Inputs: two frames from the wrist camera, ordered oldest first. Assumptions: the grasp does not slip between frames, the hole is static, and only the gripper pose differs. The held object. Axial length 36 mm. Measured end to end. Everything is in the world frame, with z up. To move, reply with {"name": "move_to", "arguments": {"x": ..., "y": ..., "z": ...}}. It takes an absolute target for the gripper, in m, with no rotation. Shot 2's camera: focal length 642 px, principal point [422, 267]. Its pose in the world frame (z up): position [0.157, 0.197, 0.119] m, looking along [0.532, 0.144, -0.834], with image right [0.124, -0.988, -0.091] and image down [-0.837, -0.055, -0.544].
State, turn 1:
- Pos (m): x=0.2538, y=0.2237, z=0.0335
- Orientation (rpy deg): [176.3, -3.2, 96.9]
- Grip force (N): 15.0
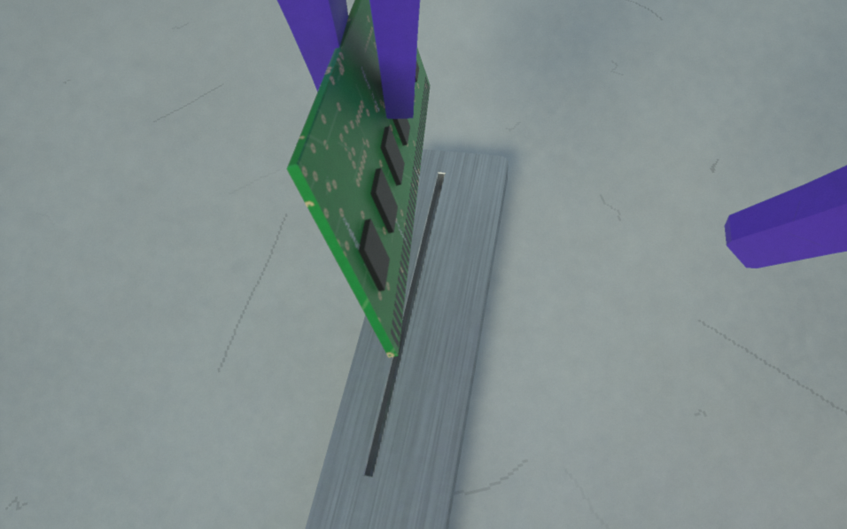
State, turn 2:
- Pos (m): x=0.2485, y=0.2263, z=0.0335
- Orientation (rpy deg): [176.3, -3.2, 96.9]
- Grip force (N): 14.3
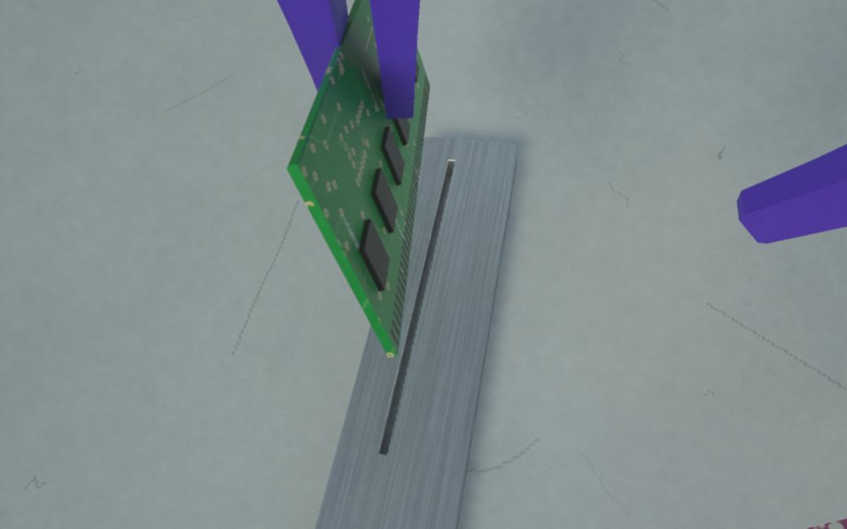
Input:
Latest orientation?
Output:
[176.3, -3.2, 96.9]
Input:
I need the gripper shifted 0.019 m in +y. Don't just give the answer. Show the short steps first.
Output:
Now at x=0.2485, y=0.2263, z=0.0335
Move by x=0.0000, y=0.0190, z=0.0000
x: 0.2485 + 0.0000 = 0.2485
y: 0.2263 + 0.0190 = 0.2453
z: 0.0335 + 0.0000 = 0.0335
So: {"name": "move_to", "arguments": {"x": 0.2485, "y": 0.2453, "z": 0.0335}}
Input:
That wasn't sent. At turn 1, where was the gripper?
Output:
x=0.2538, y=0.2237, z=0.0335
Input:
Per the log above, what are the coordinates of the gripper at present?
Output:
x=0.2485, y=0.2263, z=0.0335
